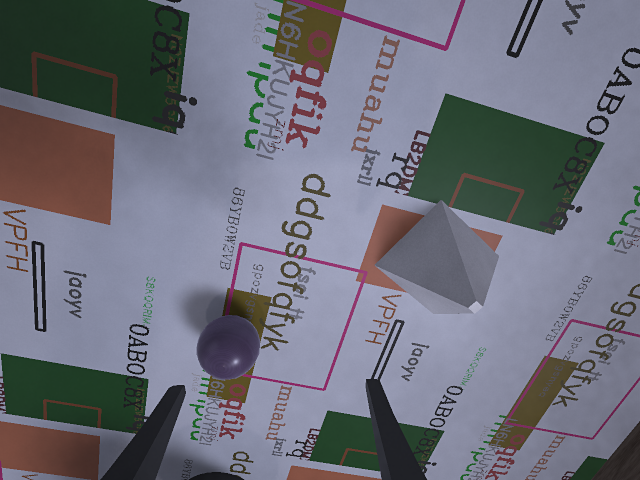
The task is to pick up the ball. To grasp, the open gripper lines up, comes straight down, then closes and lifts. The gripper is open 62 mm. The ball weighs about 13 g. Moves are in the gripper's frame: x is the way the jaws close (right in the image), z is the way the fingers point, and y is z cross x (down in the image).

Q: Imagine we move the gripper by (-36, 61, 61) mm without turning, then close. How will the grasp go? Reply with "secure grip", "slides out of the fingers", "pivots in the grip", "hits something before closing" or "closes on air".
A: closes on air
